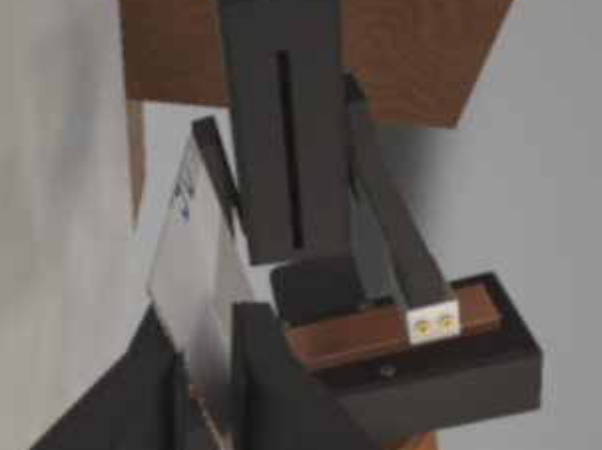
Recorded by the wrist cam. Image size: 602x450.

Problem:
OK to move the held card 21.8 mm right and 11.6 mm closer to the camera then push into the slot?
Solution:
No. Swing the held card's tail end 3° right, pivoting on its tip. Turn it 13° clockwise, as seen from its tail end. Then make that move, and slide it straight in.
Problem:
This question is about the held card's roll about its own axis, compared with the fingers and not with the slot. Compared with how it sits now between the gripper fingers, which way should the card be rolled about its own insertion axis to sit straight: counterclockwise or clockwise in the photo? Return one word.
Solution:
clockwise
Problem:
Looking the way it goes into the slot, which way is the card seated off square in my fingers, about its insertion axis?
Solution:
Counterclockwise
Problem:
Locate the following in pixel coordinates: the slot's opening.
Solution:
(291, 157)
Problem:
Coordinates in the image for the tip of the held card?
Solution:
(225, 225)
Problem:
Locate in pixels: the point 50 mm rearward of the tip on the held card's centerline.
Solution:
(219, 315)
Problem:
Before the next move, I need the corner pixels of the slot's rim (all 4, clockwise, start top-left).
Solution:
(276, 51), (288, 49), (304, 248), (293, 249)
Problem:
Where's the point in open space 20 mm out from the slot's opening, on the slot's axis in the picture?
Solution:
(300, 179)
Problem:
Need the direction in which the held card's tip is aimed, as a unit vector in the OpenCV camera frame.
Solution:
[0.07, -0.49, 0.87]
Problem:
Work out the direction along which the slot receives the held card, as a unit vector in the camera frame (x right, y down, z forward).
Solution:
[0.01, -0.48, 0.88]
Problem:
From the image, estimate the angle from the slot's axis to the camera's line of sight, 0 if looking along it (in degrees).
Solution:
18°
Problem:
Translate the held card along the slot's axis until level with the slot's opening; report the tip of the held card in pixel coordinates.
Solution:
(224, 214)
